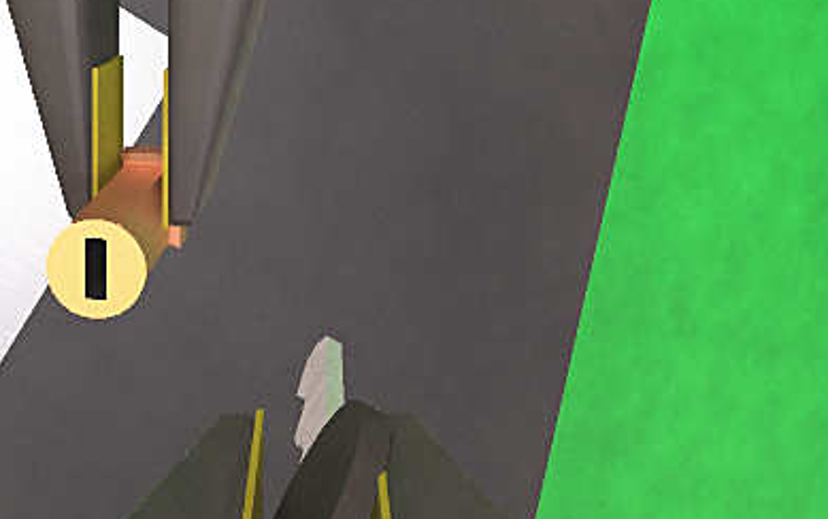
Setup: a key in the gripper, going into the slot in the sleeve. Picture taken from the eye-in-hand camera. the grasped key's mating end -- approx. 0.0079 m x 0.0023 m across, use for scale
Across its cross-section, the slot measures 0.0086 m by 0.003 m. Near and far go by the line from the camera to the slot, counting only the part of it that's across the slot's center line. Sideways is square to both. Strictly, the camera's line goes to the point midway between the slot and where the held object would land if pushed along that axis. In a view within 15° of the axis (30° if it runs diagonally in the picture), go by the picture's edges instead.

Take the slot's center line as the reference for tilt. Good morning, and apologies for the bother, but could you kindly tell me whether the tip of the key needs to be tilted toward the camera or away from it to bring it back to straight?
Toward

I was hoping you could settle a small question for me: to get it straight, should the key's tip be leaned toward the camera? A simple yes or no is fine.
Yes

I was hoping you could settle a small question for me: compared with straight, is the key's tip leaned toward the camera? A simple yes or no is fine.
No

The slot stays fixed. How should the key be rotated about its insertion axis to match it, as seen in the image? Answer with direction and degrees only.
counterclockwise 29.5 degrees

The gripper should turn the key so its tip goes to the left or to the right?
So the tip goes to the right.

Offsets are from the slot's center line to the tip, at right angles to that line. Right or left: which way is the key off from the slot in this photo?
It's off to the right.
